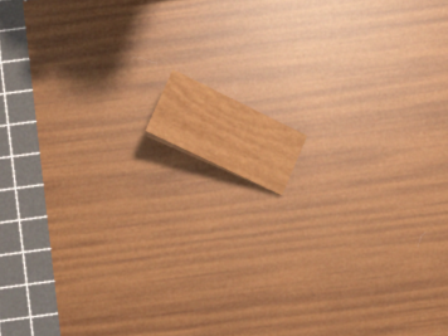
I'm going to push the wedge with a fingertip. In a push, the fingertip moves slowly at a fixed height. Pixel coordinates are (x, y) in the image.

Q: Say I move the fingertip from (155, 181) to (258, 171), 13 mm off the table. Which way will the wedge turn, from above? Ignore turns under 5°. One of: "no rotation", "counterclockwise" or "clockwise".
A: counterclockwise
